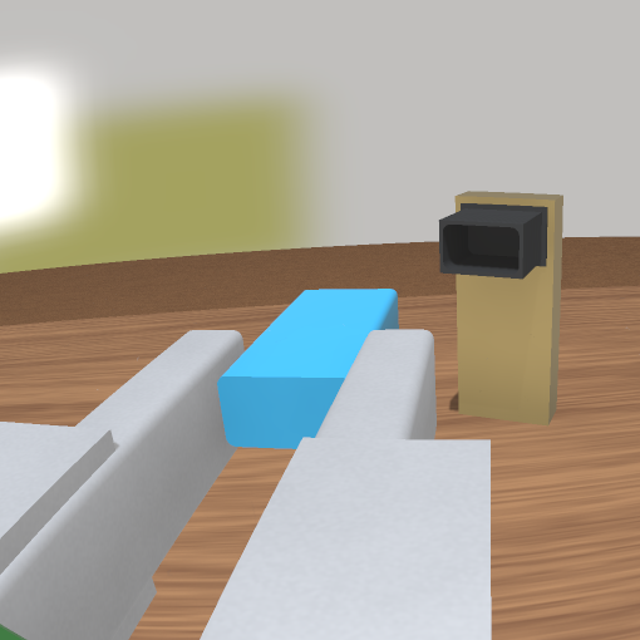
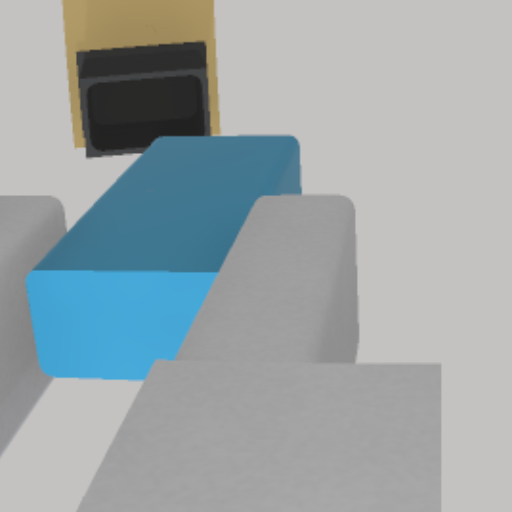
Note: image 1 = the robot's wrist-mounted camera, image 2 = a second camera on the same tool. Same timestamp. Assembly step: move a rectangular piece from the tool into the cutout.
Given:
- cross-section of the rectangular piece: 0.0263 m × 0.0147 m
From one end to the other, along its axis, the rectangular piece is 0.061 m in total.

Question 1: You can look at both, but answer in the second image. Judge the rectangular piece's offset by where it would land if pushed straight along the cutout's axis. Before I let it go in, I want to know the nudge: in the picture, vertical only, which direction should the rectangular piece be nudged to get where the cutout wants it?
Down

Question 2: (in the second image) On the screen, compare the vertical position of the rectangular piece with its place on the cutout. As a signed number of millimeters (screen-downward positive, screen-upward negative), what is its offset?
-4 mm

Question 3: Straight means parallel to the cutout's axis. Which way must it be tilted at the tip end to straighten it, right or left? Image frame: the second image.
left

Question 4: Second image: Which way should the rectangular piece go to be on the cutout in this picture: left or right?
left

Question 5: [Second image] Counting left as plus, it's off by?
-13 mm

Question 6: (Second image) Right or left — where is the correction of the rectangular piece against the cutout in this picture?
Left
